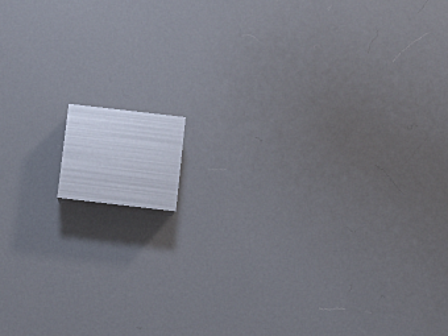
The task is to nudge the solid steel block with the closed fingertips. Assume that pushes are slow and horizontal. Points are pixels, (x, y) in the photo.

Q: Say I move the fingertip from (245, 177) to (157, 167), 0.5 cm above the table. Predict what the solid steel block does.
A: It slides along with almost no turn.
